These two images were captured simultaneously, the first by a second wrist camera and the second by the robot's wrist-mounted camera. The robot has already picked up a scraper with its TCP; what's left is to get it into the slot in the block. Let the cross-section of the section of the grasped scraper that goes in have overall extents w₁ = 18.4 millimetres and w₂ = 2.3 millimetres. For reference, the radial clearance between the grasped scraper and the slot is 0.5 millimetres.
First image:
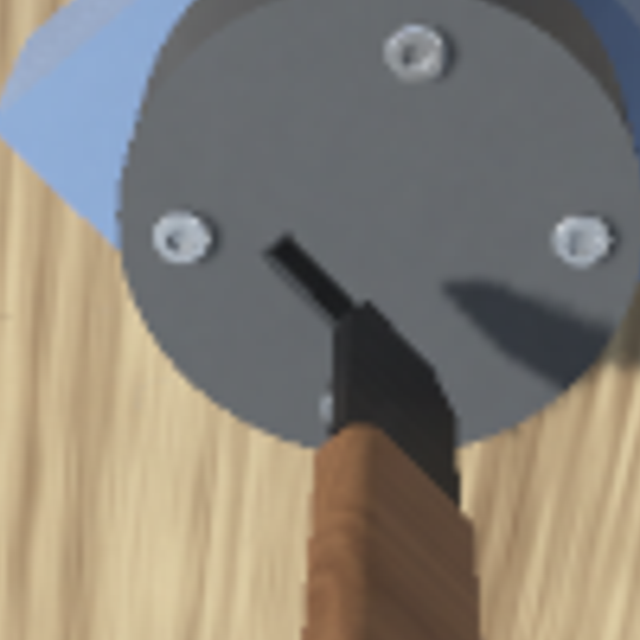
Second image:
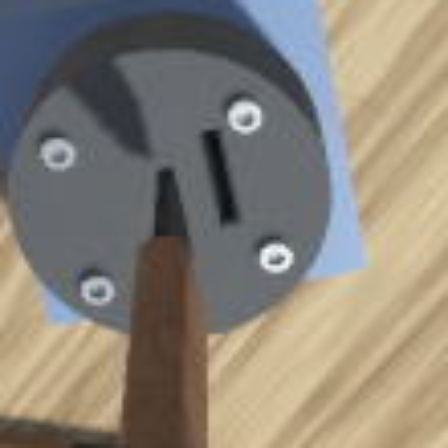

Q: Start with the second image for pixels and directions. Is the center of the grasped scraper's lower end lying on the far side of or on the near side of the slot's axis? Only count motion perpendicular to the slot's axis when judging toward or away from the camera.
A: near side
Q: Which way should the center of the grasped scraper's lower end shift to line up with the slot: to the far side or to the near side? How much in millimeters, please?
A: 2 mm to the far side
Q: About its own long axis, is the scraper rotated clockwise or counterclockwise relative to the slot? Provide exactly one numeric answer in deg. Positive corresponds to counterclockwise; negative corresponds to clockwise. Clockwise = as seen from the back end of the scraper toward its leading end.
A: 0
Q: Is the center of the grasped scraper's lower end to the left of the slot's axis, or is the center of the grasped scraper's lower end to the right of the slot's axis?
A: left
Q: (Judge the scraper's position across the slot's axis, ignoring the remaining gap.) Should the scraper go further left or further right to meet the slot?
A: right
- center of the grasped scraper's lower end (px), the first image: (397,336)
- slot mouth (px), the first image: (332,302)
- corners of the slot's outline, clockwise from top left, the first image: (268,255), (289,239), (395,349), (374,364)
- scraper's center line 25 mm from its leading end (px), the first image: (396,453)
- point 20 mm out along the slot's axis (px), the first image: (327,387)
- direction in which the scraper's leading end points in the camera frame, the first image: [0.00, -0.49, 0.87]
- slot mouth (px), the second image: (218,177)
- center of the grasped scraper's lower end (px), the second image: (177,195)
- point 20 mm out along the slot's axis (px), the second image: (219,226)
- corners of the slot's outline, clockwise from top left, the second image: (199,133), (216,130), (237,220), (220,223)
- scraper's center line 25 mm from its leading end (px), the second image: (174,262)
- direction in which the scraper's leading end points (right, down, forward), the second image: [0.02, -0.44, 0.90]
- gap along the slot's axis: 12 mm
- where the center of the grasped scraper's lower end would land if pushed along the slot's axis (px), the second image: (178,168)
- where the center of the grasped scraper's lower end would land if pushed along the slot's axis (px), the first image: (397,289)
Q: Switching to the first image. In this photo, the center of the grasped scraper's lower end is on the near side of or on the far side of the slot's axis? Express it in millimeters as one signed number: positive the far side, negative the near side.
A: -2
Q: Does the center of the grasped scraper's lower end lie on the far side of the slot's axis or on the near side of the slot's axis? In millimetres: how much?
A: 2 mm to the near side
